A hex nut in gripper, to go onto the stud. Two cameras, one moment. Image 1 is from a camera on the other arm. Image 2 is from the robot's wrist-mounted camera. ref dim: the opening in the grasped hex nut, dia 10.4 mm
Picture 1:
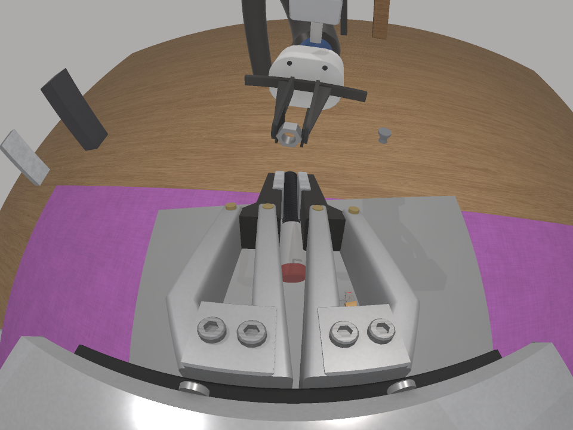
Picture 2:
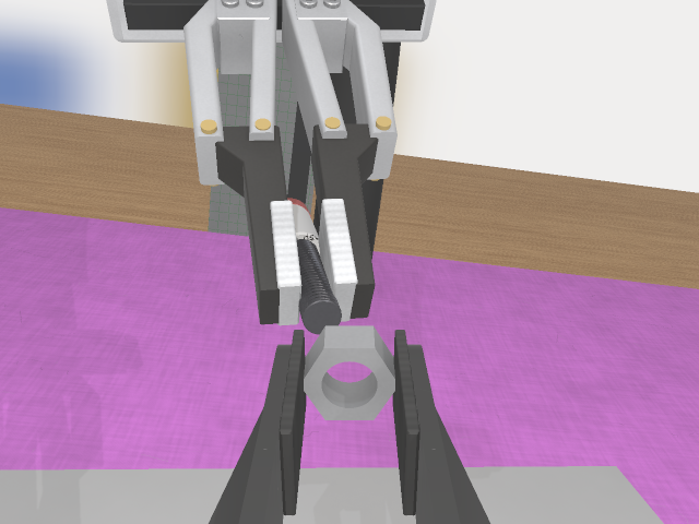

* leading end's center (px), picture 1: [288, 138]
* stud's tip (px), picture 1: [289, 176]
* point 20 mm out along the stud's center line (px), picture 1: [289, 155]
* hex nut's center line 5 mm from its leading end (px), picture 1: [289, 134]
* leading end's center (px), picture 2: [349, 360]
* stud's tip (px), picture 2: [322, 318]
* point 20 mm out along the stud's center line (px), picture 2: [337, 363]
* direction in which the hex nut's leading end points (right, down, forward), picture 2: [0.00, -0.41, 0.91]
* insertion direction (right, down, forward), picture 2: [-0.20, -0.42, 0.89]
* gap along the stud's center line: 30 mm
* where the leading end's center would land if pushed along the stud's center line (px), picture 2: [324, 291]
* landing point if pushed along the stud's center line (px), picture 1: [289, 168]

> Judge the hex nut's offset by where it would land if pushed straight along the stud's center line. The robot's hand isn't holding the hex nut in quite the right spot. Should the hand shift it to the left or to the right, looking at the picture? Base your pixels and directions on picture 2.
It should shift it to the left.

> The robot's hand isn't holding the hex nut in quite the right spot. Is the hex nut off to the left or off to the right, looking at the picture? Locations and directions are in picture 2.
It's off to the right.

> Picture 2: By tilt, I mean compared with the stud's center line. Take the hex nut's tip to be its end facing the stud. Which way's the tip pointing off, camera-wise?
Away from the camera.

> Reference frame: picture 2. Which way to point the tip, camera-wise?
Toward the camera.

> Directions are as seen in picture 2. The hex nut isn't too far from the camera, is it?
No, it isn't.

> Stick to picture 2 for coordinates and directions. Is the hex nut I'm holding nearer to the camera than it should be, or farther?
It's nearer than it should be.

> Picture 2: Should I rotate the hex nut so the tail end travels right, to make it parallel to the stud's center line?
yes

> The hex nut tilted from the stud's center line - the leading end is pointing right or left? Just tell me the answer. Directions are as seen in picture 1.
left

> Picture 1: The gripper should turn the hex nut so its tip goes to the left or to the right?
So the tip goes to the right.
